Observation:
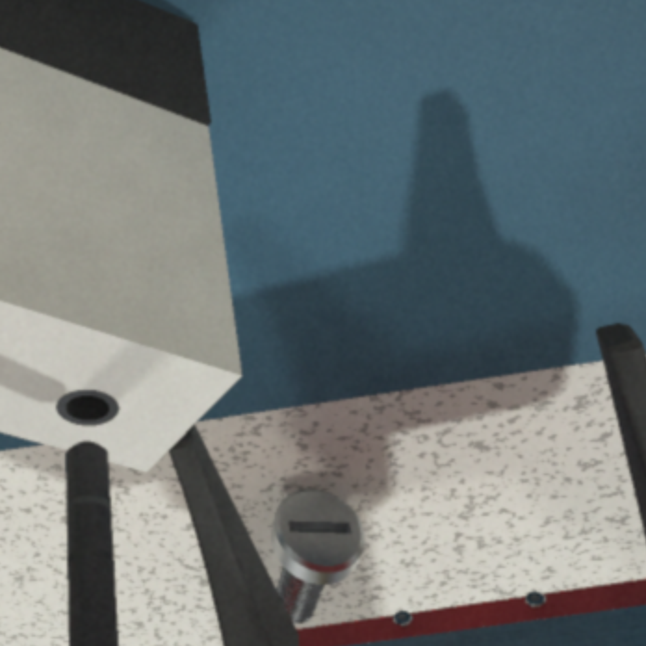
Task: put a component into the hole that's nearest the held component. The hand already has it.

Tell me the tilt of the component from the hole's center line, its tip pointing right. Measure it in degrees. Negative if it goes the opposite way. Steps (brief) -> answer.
Tip at [86, 449]
20 mm back along its center line: [91, 585]
If it were straight, that would be at [84, 585]
The difference has a component of 6.8 px right
At about 7.65 px/mm, that's 6.8 / 7.65 = 0.9 mm
Its rear end leans asin(0.9 / 20) = 3° that way, so its tip points left
=> -3
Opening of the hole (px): [87, 408]
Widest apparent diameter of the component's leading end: 30 px
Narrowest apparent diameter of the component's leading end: 16 px
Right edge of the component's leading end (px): [101, 448]
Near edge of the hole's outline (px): [87, 395]
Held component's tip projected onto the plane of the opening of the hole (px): [87, 407]
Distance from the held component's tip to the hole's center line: 0.1 mm
